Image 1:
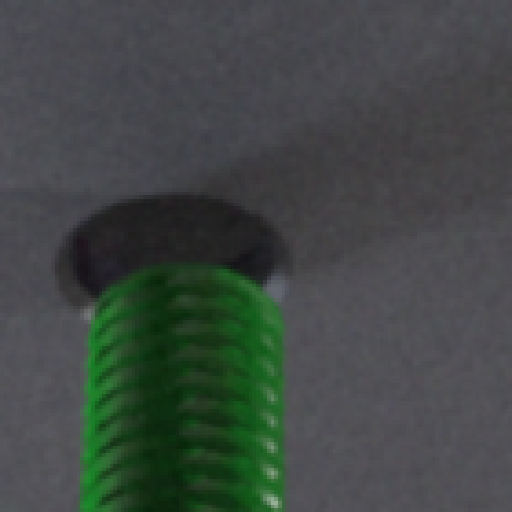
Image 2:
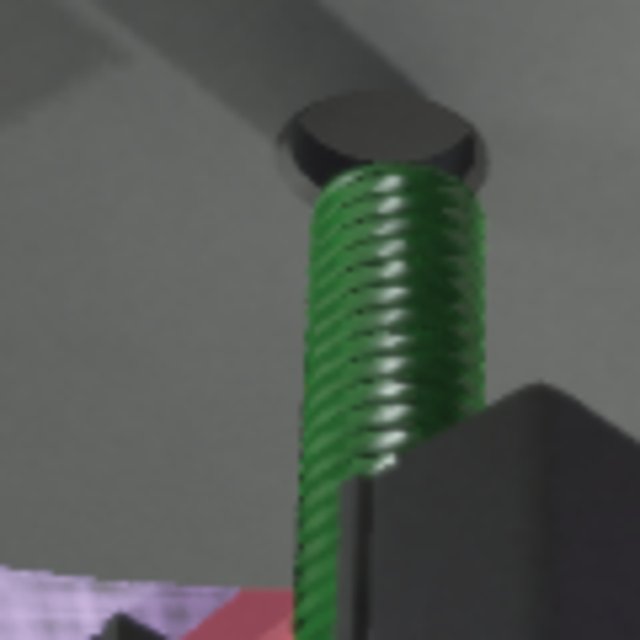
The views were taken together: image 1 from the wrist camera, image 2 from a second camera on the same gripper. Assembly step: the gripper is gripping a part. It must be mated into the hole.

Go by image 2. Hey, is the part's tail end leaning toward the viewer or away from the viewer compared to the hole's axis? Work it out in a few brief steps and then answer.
If it were straight, the part would be seen about 52° from end-on
It's seen about 48° from end-on
Its tail end leans 52 - 48 = 4° toward the viewer, so its tip points away from the viewer
=> Toward
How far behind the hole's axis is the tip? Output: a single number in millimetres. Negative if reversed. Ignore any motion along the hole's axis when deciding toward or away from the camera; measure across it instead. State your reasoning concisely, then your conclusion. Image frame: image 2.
Image 2: tip at (398, 216), hole at (381, 160)
Image 1: tip at (186, 324), hole at (173, 270)
Let g be the gap along the axis, d the offset away from image 2's camera, and s the offset to the right in image 2
s ≈ 0.9 mm
In image 2 it looks 2.5 mm out along the axis: 0.78 g + 0.63 d = 2.5
In image 1 it looks 0.5 mm across the axis (right is positive): 0.68 d + 0.74 s = 0.5
Solving: g = 3.4 mm, d = -0.2 mm
=> -0.2
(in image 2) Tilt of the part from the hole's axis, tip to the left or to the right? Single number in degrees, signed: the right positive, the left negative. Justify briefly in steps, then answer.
Tip at (398, 216)
10 mm back along its center line: (394, 392)
If it were straight, that would be at (387, 402)
The difference has a component of 6.7 px to the right
At about 23.55 px/mm, that's 6.7 / 23.55 = 0.3 mm
Its tail end leans asin(0.3 / 10) = 2° that way, so its tip points to the left
=> -2
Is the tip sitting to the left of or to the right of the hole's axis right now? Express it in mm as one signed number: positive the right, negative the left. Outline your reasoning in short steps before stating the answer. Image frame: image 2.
Tip at (398, 216), hole at (381, 160)
Gap along the axis ≈ 3.4 mm
Pushed straight in, it lands at (402, 157)
Its miss has a component of 20.3 px to the right
Scale that way ≈ 21.99 px/mm
Offset = 20.3 / 21.99 = 0.9 mm
=> 0.9
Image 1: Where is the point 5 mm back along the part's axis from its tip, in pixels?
(184, 420)
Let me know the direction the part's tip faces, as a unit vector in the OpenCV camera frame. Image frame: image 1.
[0.01, -0.74, 0.67]
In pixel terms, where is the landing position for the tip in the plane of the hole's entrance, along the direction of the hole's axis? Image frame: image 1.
(185, 257)
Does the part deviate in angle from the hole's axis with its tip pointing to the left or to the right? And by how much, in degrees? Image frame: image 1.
Right, 2°
